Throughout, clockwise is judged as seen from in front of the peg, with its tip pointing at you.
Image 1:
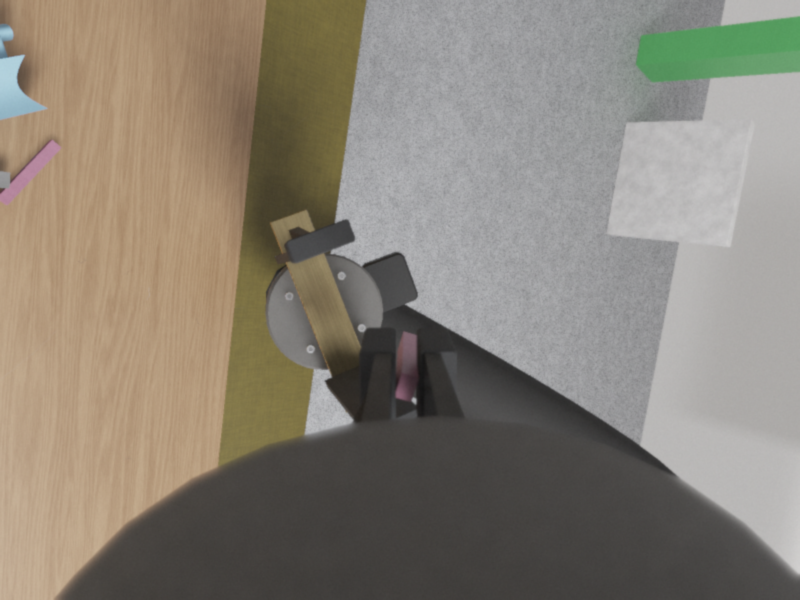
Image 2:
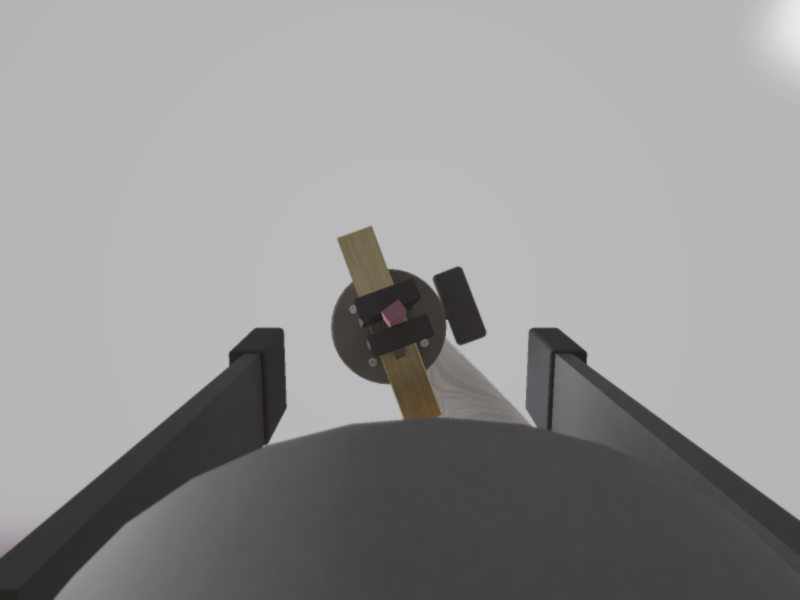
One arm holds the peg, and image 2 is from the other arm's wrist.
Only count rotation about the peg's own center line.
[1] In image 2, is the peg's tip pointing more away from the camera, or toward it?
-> Toward

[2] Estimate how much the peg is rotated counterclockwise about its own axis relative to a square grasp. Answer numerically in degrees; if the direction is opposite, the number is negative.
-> 16

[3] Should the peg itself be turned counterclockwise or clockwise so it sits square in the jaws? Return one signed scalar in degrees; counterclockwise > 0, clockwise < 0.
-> -16
